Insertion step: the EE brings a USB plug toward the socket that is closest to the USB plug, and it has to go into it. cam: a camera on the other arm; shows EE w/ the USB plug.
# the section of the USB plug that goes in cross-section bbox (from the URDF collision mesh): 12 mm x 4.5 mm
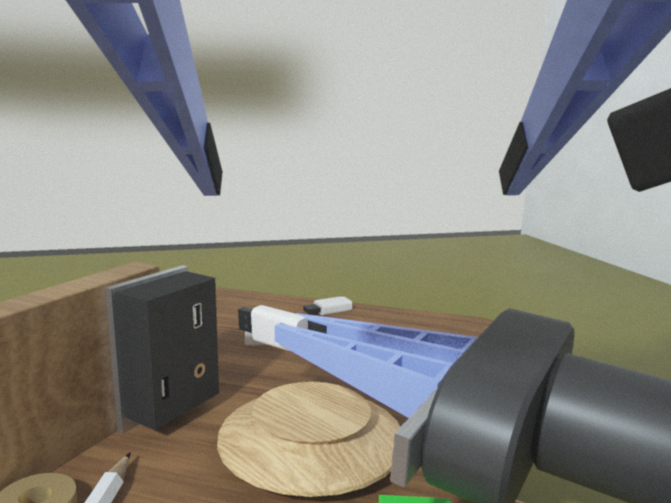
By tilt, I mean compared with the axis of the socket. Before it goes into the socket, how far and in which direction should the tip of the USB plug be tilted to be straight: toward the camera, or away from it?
3° toward the camera
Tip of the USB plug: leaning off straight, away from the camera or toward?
Away
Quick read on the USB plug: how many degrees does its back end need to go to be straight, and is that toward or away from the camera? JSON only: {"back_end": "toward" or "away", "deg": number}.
{"back_end": "away", "deg": 3}
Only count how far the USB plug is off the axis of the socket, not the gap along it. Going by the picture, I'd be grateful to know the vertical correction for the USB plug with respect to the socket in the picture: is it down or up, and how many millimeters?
Down, 5 mm
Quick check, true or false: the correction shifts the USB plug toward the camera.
True
